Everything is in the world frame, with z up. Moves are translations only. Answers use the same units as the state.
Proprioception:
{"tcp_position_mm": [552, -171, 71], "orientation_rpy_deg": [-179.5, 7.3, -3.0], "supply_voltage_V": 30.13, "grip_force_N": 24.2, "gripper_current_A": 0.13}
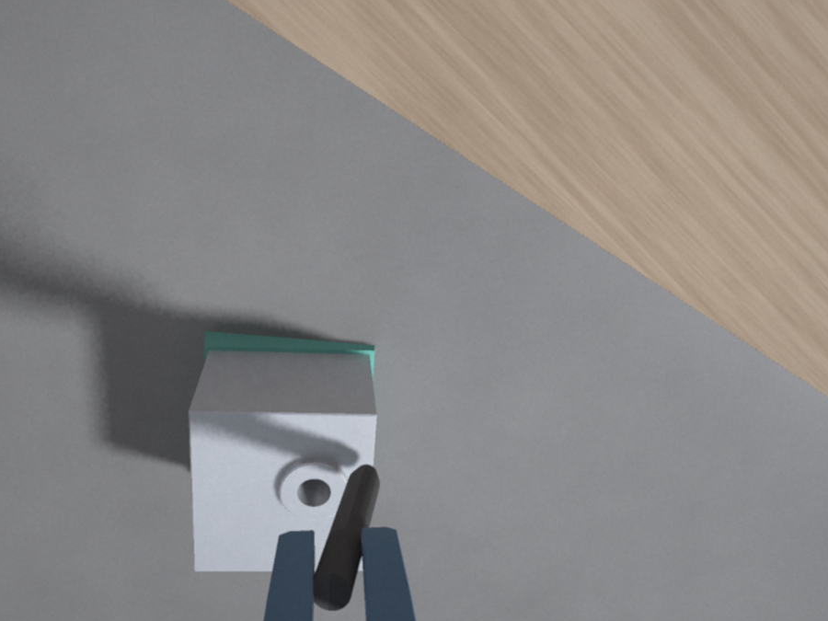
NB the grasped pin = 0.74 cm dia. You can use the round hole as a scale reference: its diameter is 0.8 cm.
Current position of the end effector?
[552, -171, 71]
